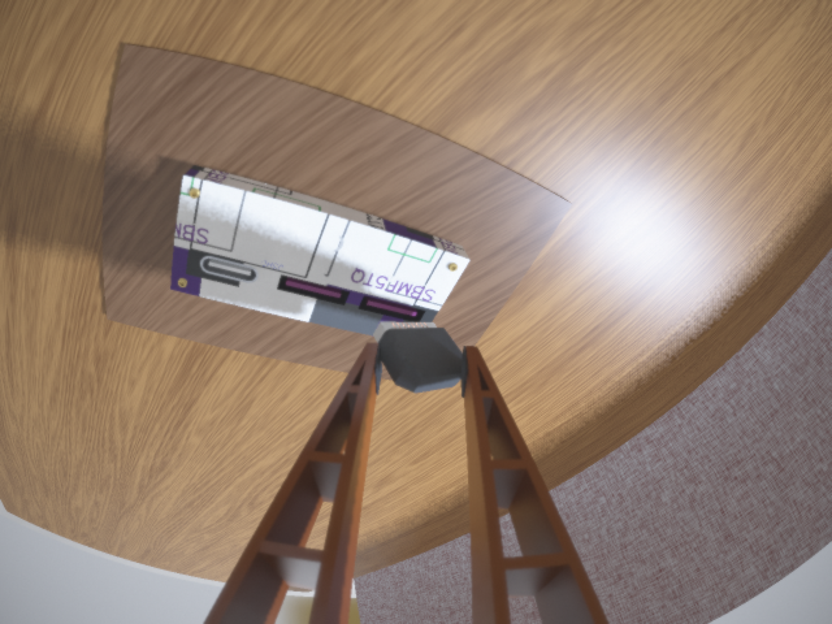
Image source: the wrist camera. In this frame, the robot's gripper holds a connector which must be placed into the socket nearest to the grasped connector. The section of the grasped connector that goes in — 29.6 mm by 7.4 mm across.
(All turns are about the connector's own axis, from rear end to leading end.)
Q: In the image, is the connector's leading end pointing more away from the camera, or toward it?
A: Away
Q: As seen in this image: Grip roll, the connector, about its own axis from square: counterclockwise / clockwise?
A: Clockwise
